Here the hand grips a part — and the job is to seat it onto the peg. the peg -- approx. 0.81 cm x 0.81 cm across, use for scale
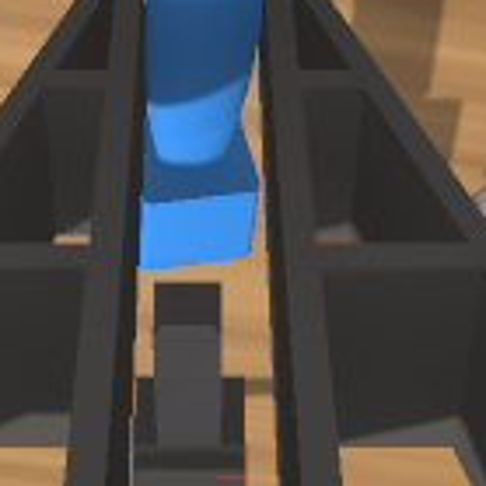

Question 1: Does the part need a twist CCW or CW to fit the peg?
It needs a 12° twist CW.
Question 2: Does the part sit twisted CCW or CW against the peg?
It sits twisted 12° CCW.
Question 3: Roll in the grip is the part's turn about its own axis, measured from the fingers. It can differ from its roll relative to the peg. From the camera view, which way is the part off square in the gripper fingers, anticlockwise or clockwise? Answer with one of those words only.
anticlockwise
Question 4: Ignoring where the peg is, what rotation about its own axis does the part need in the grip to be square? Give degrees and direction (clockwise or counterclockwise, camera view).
12° clockwise
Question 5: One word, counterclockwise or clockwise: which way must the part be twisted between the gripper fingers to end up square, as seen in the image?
clockwise
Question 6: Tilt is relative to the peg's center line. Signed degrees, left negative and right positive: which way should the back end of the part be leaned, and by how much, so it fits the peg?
-4°
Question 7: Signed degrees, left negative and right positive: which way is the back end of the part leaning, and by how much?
+4°
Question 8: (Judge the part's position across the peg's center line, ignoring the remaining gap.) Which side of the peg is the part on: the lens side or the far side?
the far side
